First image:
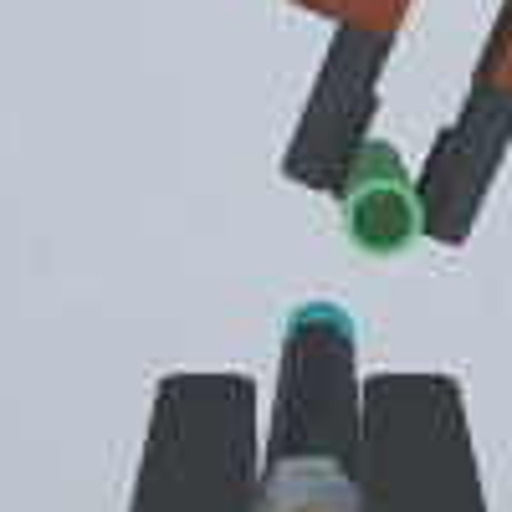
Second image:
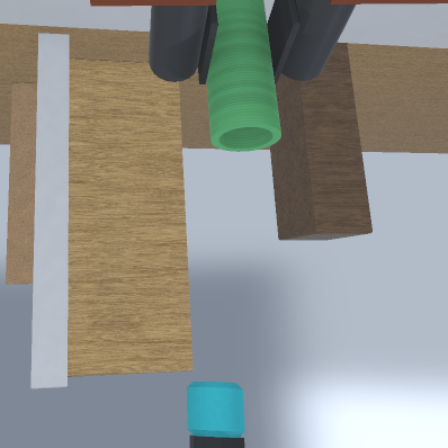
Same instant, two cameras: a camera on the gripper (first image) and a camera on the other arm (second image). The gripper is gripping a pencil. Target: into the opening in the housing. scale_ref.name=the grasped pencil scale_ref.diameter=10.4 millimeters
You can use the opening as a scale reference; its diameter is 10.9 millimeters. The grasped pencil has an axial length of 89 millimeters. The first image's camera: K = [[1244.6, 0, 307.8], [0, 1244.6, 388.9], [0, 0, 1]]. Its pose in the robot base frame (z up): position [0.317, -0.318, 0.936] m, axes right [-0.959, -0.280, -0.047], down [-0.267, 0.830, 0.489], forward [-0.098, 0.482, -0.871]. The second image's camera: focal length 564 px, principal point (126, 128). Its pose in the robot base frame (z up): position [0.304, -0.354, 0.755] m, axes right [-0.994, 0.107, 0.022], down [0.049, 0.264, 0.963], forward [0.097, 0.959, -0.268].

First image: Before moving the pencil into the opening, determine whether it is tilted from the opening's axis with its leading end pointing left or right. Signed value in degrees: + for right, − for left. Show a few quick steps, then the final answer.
Leading end at (319, 334)
50 mm back along its center line: (312, 456)
If it were straight, that would be at (323, 475)
The difference has a component of 11.1 px left
At about 9.24 px/mm, that's 11.1 / 9.24 = 1.2 mm
Its rear end leans asin(1.2 / 50) = 1° that way, so its leading end points right
Final answer: 1

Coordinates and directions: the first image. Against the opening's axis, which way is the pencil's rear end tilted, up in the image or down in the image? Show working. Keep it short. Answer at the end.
Leading end at (319, 334)
50 mm back along its center line: (312, 456)
If it were straight, that would be at (323, 475)
The difference has a component of 18.7 px up in the image
At about 8.48 px/mm, that's 18.7 / 8.48 = 2.2 mm
Its rear end leans asin(2.2 / 50) = 3° that way, so its leading end points down in the image
Final answer: Up

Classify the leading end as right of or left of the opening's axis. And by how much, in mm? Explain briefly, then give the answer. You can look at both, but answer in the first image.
Leading end at (319, 334), opening at (382, 219)
Gap along the axis ≈ 45.4 mm
Pushed straight in, it lands at (317, 258)
Its miss has a component of 65.0 px left
Scale that way ≈ 5.57 px/mm
Offset = 65.0 / 5.57 = 11.7 mm
Final answer: Left, 11.7 mm

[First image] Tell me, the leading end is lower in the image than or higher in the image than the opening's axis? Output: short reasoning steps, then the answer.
Leading end at (319, 334), opening at (382, 219)
Gap along the axis ≈ 45.4 mm
Pushed straight in, it lands at (317, 258)
Its miss has a component of 39.2 px down in the image
Scale that way ≈ 5.46 px/mm
Offset = 39.2 / 5.46 = 7.2 mm
Final answer: Lower
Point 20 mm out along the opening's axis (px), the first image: (389, 245)
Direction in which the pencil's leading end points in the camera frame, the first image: [0.02, -0.30, 0.95]
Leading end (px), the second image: (214, 382)
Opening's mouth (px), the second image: (245, 138)
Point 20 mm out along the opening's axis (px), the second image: (255, 234)
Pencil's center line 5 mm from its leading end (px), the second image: (215, 412)
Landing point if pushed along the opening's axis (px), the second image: (200, 158)
